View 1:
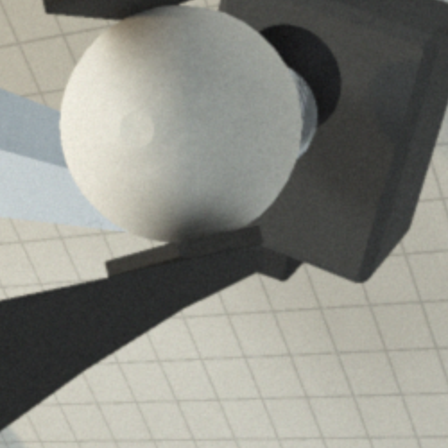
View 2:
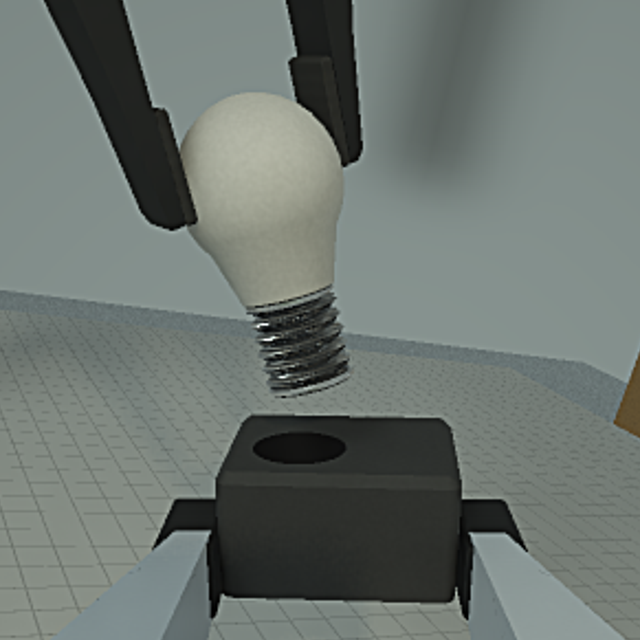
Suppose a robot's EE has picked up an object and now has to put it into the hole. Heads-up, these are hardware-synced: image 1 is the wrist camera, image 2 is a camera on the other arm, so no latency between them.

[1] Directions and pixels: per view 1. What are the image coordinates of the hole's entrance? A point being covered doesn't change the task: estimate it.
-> (288, 79)
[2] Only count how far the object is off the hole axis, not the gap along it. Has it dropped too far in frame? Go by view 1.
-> Yes
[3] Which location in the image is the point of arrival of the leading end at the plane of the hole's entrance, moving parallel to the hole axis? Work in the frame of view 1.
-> (294, 96)
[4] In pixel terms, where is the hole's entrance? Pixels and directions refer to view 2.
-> (299, 447)
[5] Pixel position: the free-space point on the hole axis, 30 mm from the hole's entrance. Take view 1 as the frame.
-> (187, 141)
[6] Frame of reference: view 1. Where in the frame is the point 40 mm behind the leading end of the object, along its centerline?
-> (141, 128)
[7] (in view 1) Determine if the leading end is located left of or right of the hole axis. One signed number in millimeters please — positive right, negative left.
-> 0.9
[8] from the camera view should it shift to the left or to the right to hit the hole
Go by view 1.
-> to the left
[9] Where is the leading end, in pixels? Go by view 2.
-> (312, 383)
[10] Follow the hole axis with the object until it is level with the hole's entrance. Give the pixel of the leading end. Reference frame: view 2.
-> (312, 444)
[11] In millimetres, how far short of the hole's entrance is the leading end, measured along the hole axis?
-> 10.0 mm
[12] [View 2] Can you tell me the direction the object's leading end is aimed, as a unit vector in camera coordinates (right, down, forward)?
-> [0.24, 0.90, 0.38]
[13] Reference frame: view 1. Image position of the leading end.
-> (265, 115)
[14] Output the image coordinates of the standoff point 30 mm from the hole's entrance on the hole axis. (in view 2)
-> (296, 250)
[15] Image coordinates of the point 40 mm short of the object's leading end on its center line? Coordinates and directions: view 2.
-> (238, 104)
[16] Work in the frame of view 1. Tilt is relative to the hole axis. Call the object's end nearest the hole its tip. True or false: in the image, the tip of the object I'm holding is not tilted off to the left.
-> False
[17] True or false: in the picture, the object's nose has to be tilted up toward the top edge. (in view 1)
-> True
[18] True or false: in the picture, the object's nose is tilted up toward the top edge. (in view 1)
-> False
